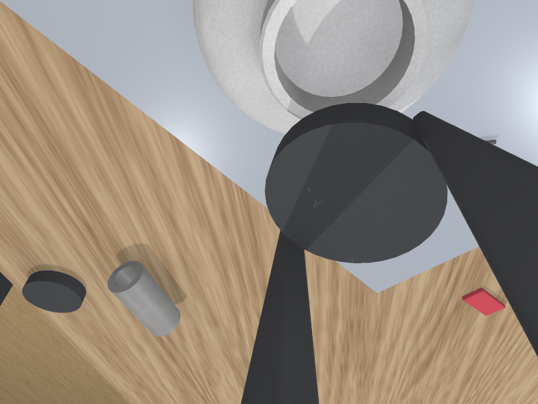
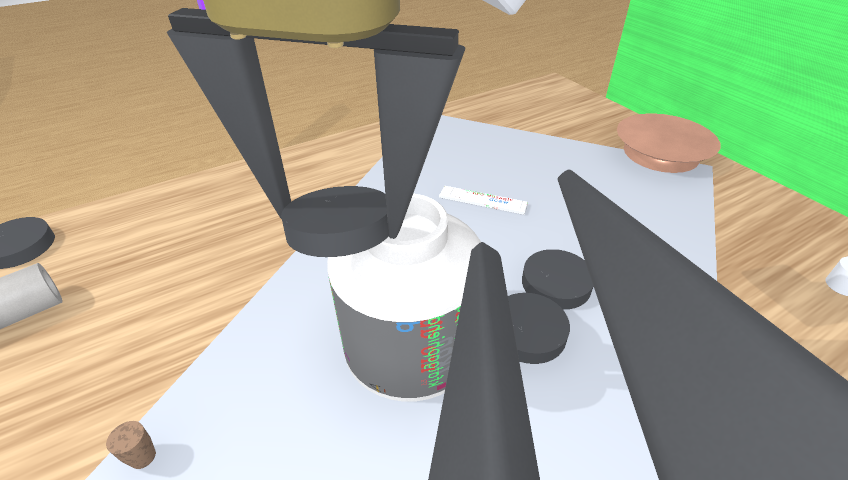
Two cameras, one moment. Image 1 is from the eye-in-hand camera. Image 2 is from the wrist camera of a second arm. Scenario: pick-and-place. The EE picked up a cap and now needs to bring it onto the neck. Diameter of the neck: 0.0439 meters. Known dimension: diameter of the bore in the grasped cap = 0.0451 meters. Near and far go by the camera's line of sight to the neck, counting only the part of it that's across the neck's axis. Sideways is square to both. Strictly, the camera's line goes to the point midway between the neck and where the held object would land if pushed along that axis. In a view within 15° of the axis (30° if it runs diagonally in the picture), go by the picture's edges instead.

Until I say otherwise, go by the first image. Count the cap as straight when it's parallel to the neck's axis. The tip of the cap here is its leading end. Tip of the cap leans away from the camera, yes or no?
Yes

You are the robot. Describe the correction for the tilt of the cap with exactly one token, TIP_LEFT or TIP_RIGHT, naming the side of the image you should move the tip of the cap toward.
TIP_LEFT

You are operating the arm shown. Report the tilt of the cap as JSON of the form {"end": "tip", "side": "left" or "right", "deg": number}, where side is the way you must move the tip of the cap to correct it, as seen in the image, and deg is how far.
{"end": "tip", "side": "left", "deg": 10}

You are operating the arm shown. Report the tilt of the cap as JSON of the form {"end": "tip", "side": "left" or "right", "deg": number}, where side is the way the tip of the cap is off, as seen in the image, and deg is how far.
{"end": "tip", "side": "right", "deg": 10}

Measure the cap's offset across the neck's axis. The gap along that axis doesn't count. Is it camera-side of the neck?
No.
